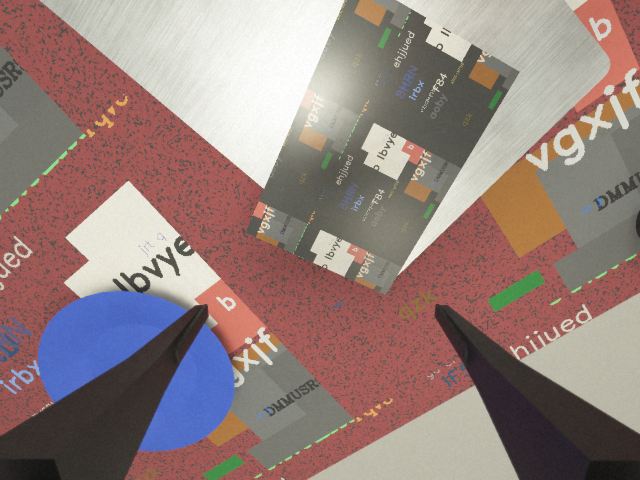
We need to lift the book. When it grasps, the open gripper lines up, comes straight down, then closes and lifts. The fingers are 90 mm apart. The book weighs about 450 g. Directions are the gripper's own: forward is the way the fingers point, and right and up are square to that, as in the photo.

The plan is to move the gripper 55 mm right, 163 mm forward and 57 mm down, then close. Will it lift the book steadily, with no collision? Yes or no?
No
